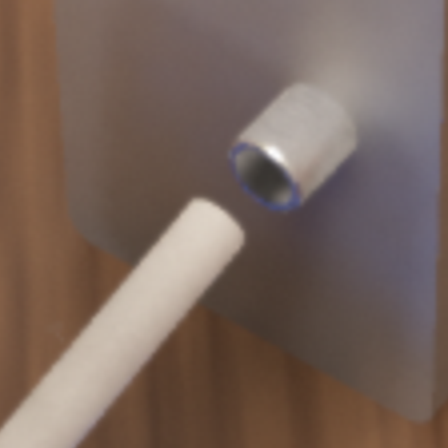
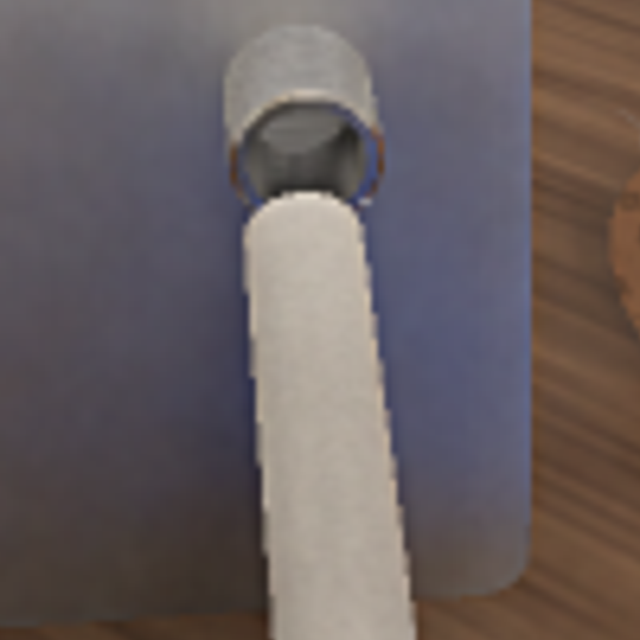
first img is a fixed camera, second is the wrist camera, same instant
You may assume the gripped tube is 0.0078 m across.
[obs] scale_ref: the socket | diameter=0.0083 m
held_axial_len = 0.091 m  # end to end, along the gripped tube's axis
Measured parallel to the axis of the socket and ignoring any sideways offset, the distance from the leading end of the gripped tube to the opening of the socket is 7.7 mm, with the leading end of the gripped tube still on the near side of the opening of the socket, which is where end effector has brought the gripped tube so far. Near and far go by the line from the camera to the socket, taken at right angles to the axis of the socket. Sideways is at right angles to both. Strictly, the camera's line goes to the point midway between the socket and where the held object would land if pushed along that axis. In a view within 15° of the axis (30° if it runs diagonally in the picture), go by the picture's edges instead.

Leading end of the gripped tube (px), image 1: (217, 222)
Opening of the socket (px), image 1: (263, 177)
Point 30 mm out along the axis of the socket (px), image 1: (105, 333)
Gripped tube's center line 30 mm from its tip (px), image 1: (62, 409)
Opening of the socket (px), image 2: (307, 163)
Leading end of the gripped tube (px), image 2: (303, 238)
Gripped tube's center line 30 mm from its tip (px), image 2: (338, 578)
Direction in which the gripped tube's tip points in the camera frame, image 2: [-0.04, -0.65, 0.76]
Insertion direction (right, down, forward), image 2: [-0.03, -0.49, 0.87]
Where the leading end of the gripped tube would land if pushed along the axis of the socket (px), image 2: (296, 184)
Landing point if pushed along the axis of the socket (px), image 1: (257, 183)
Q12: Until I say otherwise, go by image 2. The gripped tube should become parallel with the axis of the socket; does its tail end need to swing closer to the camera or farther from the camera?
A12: Closer
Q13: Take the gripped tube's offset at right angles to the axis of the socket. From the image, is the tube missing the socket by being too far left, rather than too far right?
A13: Yes
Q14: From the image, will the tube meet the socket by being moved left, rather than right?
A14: No
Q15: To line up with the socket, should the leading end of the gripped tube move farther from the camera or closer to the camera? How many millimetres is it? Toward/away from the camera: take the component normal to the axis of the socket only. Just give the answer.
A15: Closer, 1.5 mm
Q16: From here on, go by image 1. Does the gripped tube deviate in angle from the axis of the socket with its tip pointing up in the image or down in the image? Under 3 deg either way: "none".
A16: Up
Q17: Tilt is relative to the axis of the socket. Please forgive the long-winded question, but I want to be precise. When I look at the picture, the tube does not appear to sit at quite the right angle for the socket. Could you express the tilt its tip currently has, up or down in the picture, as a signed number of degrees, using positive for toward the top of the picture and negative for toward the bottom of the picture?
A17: +5°
